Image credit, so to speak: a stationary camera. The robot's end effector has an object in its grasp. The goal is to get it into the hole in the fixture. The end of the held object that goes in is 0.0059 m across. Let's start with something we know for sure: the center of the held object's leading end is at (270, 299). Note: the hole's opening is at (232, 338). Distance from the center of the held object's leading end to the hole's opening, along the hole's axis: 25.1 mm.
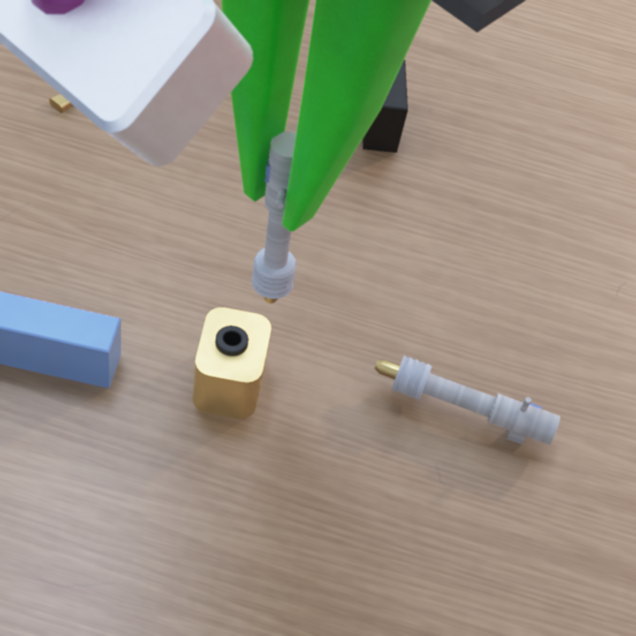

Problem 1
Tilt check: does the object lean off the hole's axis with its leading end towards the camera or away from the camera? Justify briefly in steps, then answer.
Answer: Leading end at (270, 299)
50 mm back along its center line: (283, 196)
If it were straight, that would be at (286, 203)
The difference has a component of 6.1 px away from the camera
At about 2.31 px/mm, that's 6.1 / 2.31 = 2.6 mm
Its rear end leans asin(2.6 / 50) = 3° that way, so its leading end points towards the camera
Answer: towards
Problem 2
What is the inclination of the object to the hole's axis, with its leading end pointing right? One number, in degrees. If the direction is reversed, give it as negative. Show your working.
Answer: Leading end at (270, 299)
50 mm back along its center line: (283, 196)
If it were straight, that would be at (286, 203)
The difference has a component of 4.1 px left
At about 3.15 px/mm, that's 4.1 / 3.15 = 1.3 mm
Its rear end leans asin(1.3 / 50) = 1° that way, so its leading end points right
Answer: +1
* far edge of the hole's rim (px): (233, 330)
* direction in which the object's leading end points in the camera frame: [-0.11, 0.64, 0.76]
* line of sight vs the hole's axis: 36°
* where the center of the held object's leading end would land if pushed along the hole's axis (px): (263, 341)
